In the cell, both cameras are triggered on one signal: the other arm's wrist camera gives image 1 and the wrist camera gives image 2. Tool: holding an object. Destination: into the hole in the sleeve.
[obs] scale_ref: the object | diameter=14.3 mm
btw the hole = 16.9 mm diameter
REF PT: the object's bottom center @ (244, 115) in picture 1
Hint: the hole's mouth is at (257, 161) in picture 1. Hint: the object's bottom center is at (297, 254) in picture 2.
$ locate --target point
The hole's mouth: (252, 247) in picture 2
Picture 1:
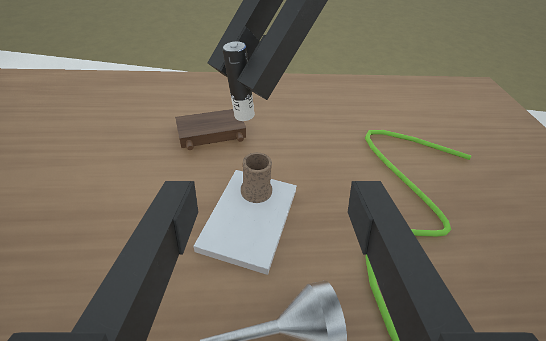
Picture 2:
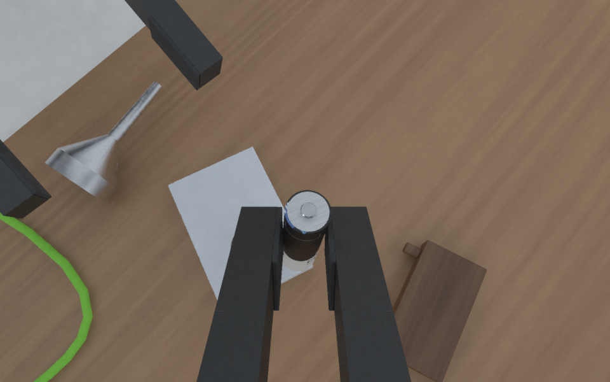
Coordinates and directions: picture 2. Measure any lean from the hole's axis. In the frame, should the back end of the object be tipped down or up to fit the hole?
down
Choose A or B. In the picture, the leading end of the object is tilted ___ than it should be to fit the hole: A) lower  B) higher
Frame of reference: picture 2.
A
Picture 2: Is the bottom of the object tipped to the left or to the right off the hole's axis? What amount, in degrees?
4° left
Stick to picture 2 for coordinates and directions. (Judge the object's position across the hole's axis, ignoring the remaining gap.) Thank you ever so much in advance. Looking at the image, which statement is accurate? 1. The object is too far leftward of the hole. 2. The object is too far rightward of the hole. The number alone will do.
2
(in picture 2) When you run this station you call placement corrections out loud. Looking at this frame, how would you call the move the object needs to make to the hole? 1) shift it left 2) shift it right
1
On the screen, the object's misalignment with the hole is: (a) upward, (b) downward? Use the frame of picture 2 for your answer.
(b) downward
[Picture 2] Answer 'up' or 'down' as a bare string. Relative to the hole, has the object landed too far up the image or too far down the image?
down
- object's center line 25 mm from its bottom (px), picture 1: (239, 83)
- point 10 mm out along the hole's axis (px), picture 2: (250, 242)
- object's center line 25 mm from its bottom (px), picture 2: (302, 235)
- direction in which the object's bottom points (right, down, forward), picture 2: [-0.08, 0.39, 0.92]
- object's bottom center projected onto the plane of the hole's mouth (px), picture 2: (298, 263)
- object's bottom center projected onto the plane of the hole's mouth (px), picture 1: (244, 142)
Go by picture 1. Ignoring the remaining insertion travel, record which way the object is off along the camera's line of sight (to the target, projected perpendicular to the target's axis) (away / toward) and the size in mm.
Away, 20.8 mm
